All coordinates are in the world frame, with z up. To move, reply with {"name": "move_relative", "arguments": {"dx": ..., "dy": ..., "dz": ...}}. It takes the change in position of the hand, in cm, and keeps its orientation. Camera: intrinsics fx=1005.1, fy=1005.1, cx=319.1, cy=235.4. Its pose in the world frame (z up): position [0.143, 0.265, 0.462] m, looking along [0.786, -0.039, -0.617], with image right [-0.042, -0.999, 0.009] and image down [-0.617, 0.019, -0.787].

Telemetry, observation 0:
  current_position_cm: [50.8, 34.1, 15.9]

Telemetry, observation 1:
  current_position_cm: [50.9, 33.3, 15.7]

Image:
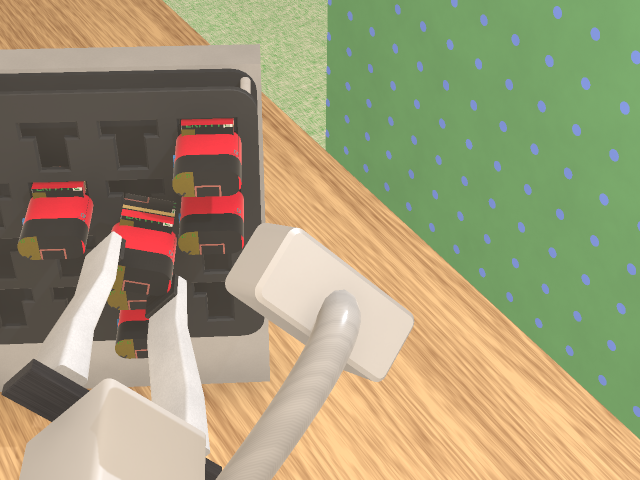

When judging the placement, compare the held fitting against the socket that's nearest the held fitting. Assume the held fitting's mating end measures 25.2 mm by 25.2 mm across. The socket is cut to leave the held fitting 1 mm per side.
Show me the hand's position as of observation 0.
[50.8, 34.1, 15.9]

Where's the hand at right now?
[50.9, 33.3, 15.7]
